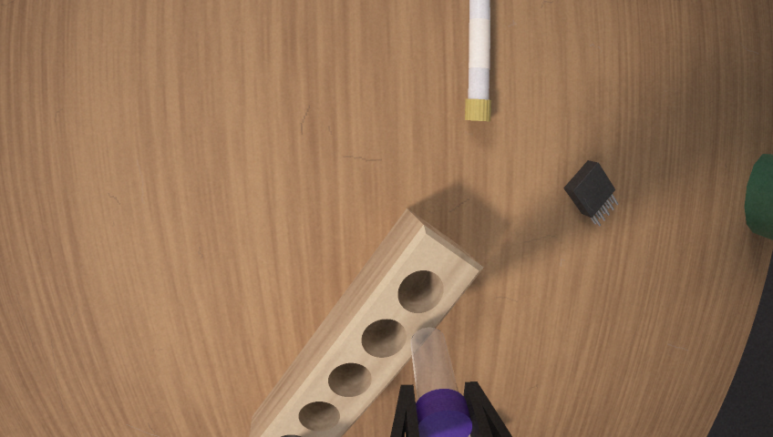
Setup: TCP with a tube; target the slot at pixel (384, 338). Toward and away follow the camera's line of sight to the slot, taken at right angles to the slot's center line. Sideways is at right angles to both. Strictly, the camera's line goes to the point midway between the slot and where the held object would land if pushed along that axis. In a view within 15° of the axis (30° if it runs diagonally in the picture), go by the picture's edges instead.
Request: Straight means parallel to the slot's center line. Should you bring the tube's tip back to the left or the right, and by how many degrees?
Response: The left, 9°
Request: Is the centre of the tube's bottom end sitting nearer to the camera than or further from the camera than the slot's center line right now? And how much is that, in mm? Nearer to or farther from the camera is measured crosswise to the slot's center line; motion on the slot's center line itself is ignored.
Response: further, 6 mm
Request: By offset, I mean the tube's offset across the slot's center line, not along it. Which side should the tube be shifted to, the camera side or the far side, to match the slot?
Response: The camera side, 6 mm.
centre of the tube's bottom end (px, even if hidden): [427, 340]
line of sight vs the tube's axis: 34 deg
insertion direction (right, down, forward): [-0.18, -0.25, 0.95]
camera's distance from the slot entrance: 15.0 cm
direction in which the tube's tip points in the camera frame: [-0.01, -0.27, 0.96]
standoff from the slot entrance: 3 mm
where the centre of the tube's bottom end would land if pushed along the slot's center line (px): [425, 336]
